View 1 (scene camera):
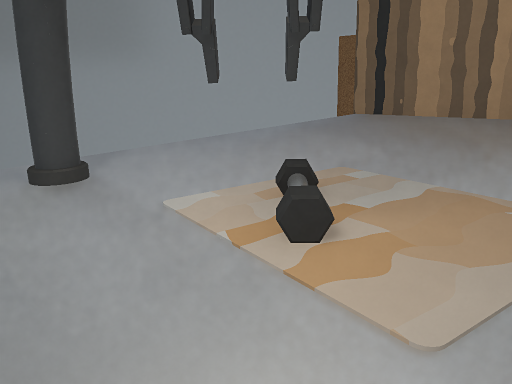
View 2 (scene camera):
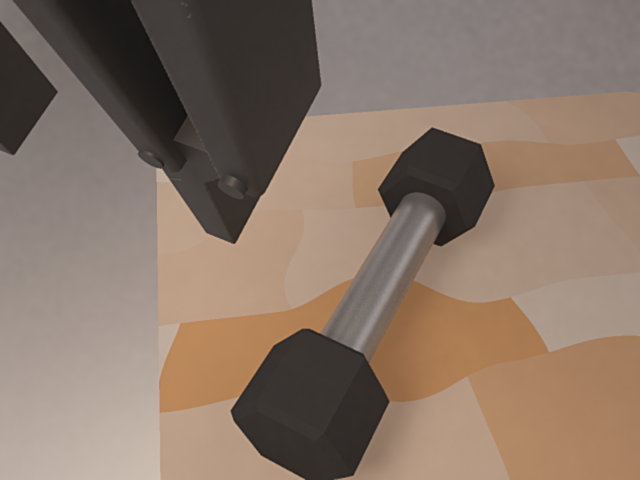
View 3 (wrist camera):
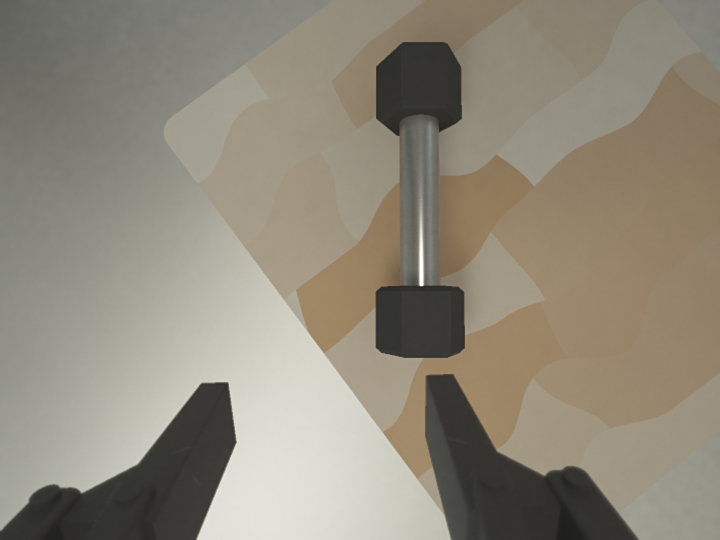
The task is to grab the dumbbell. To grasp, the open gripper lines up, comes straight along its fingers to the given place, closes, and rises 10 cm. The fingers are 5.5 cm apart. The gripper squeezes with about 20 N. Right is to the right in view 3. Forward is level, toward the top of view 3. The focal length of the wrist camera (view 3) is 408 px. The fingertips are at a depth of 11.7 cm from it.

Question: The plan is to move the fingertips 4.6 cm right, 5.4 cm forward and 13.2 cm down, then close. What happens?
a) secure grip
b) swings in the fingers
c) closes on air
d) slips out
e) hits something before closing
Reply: a

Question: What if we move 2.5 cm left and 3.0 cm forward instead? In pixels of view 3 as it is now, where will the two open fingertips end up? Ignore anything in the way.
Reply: [149, 307] and [338, 300]

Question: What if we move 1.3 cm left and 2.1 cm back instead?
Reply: [184, 490] and [379, 483]

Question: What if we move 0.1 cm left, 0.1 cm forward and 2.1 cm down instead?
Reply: [249, 391] and [412, 385]

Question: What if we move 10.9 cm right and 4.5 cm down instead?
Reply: [544, 381] and [683, 376]

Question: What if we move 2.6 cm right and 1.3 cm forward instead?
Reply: [324, 366] and [514, 359]

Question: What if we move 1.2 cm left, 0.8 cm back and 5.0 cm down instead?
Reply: [240, 400] and [376, 395]

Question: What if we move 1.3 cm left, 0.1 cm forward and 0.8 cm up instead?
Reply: [174, 420] and [381, 412]
